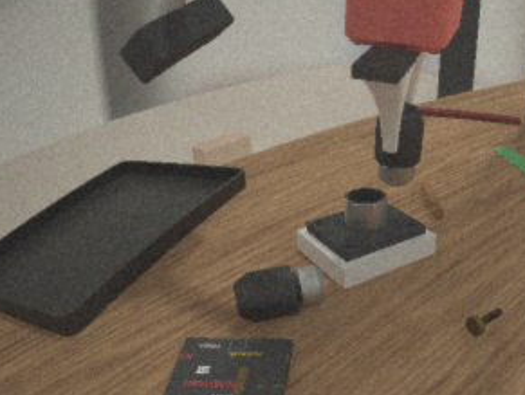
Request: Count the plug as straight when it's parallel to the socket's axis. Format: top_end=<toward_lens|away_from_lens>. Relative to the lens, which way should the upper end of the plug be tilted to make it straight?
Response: top_end=away_from_lens
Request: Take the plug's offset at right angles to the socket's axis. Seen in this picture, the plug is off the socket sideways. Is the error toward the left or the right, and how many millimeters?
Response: Toward the right, 15.8 mm
